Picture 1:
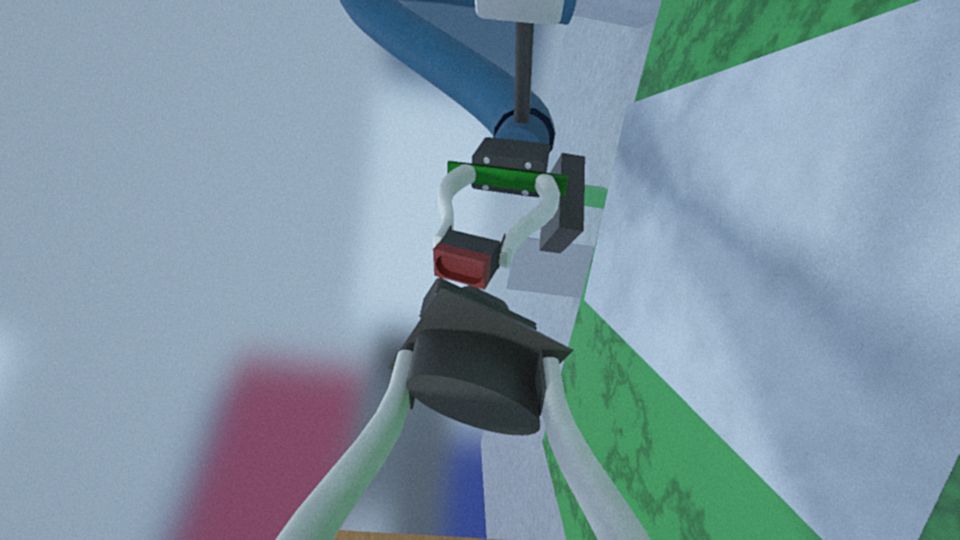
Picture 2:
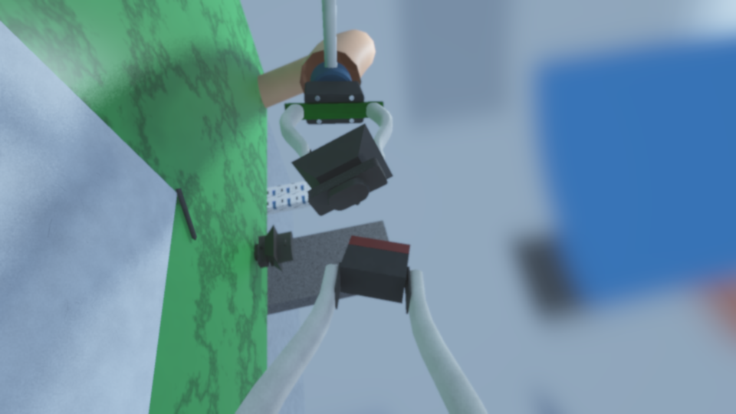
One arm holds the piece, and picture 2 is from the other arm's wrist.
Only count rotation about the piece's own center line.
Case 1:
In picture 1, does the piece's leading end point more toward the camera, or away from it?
away

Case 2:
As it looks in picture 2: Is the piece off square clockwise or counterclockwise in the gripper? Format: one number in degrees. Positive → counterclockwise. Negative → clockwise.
+28

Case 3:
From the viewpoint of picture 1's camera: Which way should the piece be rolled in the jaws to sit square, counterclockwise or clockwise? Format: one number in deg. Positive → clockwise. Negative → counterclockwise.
-28

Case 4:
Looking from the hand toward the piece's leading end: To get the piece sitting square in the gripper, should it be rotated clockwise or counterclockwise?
counterclockwise
